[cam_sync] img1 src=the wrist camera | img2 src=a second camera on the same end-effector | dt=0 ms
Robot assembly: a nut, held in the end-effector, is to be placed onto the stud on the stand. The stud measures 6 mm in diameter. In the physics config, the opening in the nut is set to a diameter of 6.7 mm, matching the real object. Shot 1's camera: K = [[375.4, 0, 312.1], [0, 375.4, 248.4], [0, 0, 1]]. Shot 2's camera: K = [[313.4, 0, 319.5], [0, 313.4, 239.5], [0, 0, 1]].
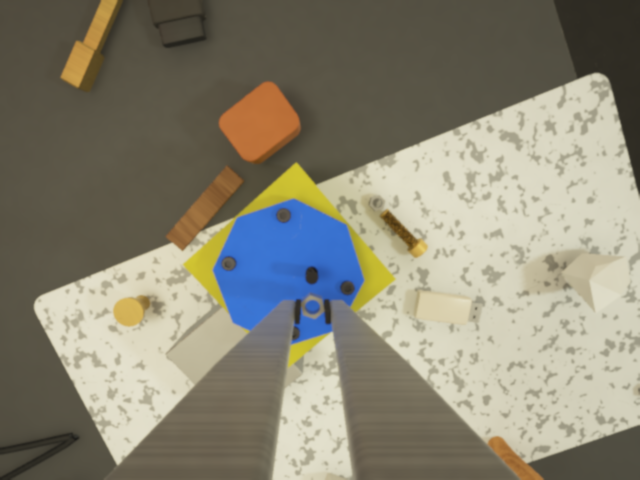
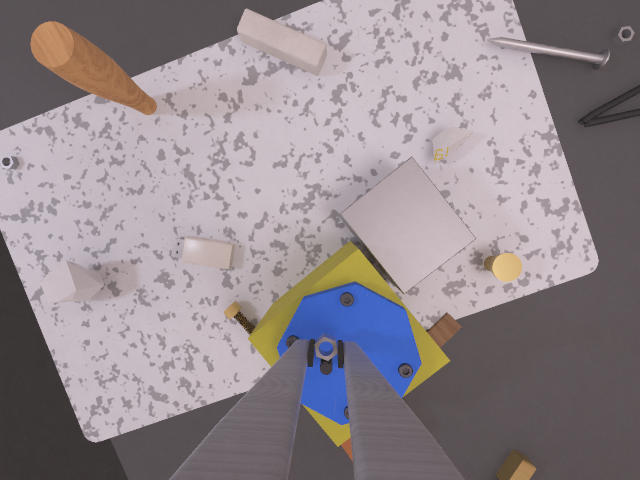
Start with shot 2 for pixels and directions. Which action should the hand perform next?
Shift the nut 12 mm further from the camera. Then slide it straight on.
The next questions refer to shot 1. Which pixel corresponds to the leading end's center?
(312, 303)
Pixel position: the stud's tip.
(311, 278)
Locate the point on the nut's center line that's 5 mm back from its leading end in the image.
(312, 307)
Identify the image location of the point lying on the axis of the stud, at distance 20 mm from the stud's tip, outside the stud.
(311, 290)
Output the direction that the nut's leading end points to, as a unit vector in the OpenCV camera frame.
[0.00, -0.16, 0.99]
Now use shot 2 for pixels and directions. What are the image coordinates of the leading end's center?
(326, 344)
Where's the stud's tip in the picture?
(326, 369)
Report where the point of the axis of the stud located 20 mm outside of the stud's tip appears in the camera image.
(325, 392)
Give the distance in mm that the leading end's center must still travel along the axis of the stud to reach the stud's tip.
0 mm
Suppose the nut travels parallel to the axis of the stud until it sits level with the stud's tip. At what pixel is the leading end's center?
(326, 344)
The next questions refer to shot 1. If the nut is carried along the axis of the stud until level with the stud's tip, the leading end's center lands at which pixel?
(312, 303)
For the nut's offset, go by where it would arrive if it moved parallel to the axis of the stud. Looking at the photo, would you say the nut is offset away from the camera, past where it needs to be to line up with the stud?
Yes
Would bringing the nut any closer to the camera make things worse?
No
